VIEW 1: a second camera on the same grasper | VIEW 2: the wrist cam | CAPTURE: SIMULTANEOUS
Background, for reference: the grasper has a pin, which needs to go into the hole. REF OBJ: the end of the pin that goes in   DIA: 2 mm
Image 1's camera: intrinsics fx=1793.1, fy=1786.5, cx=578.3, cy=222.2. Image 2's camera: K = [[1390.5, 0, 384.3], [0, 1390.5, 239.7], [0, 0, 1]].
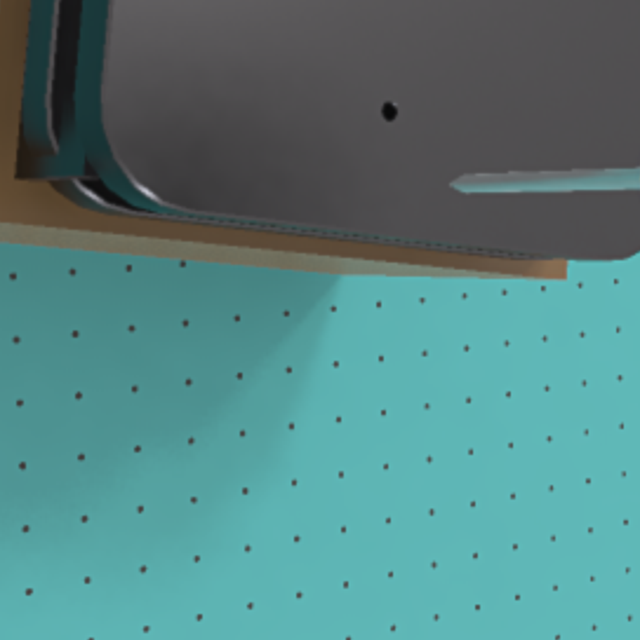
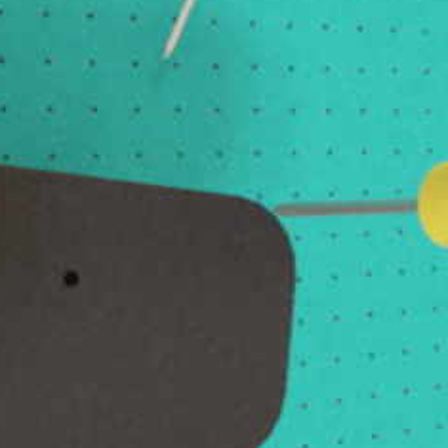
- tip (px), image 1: (450, 184)
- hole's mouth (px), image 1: (390, 111)
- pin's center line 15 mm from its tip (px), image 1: (532, 181)
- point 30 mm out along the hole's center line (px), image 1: (540, 98)
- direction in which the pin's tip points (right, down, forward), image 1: [-0.63, 0.00, 0.78]
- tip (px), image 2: (271, 209)
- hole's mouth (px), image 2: (71, 278)
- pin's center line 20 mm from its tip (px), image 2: (357, 207)
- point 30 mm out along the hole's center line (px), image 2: (157, 285)
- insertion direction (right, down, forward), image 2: [-0.57, -0.01, 0.82]
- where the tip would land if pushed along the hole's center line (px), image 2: (167, 212)
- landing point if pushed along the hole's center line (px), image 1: (285, 190)
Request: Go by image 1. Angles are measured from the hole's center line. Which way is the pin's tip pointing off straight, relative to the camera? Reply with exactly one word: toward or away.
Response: away
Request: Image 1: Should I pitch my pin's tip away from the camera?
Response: No.
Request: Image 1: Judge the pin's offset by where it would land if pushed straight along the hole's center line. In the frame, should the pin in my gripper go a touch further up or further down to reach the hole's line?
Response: up
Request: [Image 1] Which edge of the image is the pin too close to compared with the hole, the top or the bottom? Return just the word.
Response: bottom
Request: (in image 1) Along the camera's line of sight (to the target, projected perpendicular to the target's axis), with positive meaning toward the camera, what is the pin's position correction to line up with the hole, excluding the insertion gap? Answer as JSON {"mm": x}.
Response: {"mm": -17.0}
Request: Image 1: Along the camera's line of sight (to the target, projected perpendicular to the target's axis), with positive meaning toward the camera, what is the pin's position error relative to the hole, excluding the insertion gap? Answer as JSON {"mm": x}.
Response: {"mm": 17.0}
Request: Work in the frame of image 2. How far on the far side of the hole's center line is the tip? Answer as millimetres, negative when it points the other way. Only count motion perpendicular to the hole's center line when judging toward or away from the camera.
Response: 16.0
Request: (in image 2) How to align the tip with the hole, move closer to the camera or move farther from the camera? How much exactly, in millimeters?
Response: 16.0 mm closer
